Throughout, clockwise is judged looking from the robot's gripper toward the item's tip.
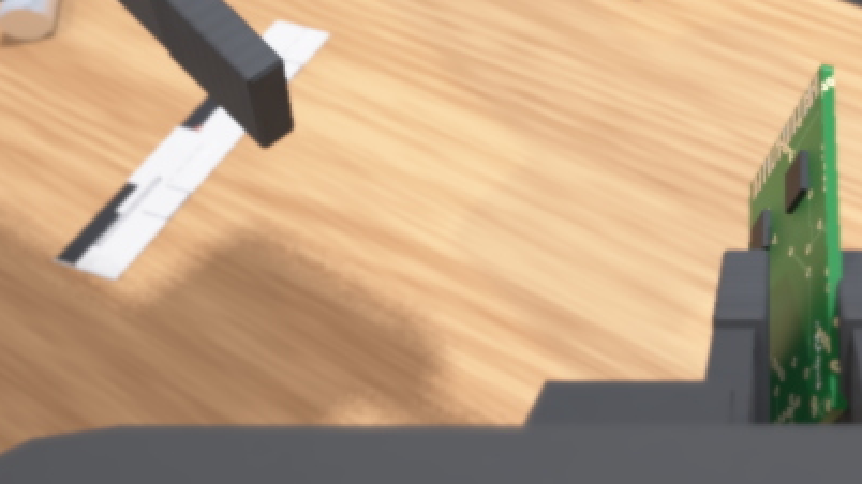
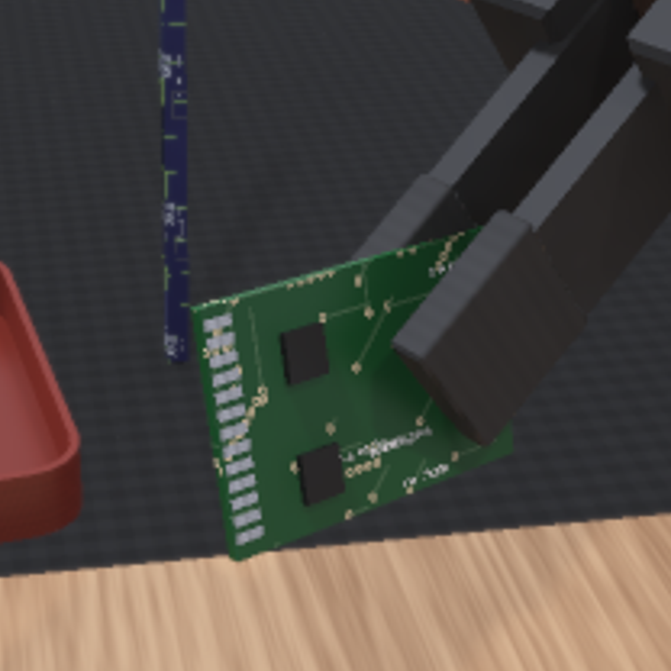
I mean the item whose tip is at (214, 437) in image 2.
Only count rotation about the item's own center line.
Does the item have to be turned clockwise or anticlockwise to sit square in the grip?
anticlockwise
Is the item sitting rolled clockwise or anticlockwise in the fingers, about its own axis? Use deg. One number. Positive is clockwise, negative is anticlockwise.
19
